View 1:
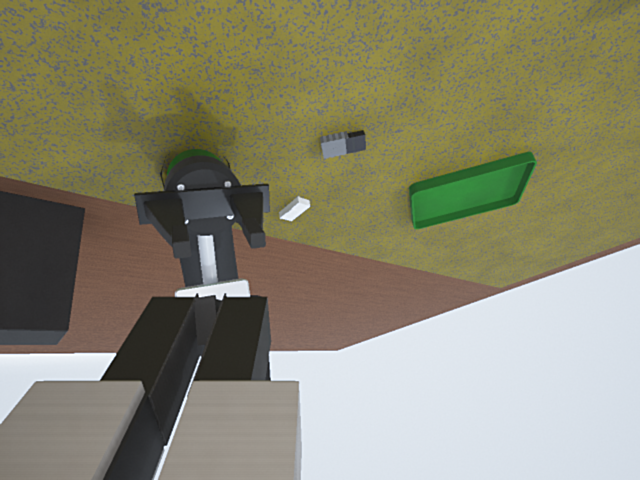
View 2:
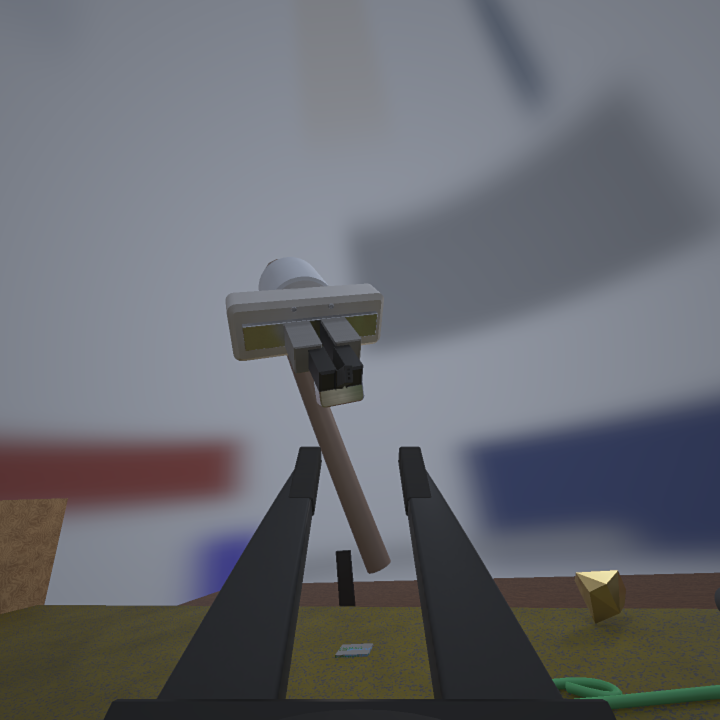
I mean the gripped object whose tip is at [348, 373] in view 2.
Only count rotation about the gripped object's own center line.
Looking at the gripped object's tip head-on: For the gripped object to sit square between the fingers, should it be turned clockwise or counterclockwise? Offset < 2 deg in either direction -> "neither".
counterclockwise
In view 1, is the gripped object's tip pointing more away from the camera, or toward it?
away
